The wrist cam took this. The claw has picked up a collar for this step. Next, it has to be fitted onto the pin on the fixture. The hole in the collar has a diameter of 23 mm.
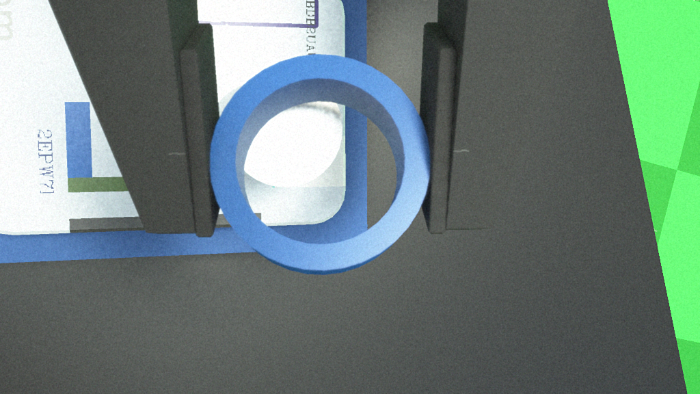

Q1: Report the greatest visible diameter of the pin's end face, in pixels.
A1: 117 px
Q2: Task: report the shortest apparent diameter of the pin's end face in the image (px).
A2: 114 px
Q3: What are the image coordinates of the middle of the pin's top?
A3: (285, 128)
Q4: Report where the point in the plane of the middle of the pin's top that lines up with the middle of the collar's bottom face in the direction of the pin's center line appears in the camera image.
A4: (303, 170)
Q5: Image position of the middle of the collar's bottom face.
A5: (320, 175)
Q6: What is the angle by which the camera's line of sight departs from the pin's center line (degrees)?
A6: 9.3°
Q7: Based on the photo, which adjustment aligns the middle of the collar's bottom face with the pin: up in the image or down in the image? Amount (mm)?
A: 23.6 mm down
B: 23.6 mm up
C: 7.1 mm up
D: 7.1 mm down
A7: C
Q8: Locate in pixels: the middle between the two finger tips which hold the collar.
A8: (321, 211)
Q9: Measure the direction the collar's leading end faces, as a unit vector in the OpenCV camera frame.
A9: [-0.04, 0.16, 0.99]
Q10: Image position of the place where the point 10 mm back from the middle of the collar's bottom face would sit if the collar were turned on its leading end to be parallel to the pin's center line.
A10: (335, 179)
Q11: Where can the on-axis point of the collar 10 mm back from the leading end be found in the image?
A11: (320, 161)
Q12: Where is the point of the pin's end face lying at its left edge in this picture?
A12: (226, 128)
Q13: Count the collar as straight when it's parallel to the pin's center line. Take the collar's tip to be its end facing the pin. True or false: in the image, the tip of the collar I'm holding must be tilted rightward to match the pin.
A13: False
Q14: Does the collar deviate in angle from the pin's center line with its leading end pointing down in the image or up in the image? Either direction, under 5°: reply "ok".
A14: Down
